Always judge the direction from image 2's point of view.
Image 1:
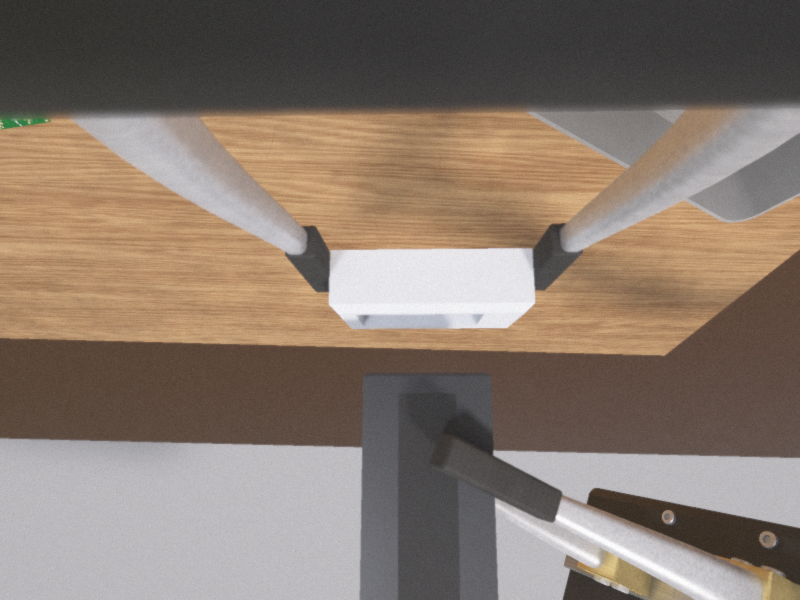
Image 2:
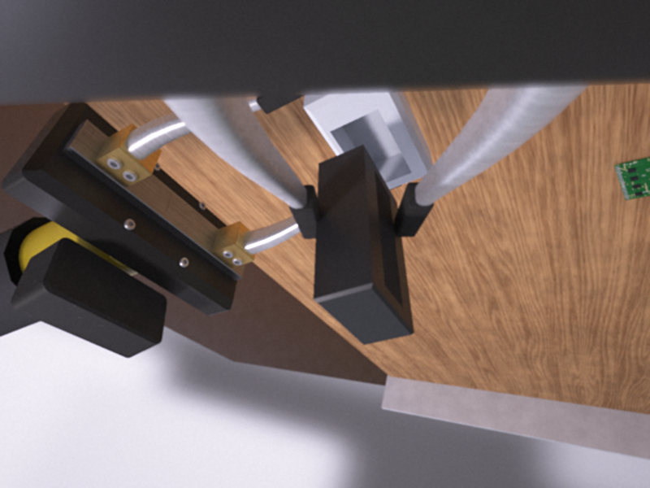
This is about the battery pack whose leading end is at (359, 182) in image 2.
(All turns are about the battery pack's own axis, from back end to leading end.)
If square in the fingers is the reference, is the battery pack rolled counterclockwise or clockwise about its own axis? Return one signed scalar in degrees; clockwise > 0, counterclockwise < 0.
-25.5

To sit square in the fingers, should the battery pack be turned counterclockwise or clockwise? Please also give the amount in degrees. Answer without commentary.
25.5° clockwise

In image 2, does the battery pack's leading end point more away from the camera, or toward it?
Away
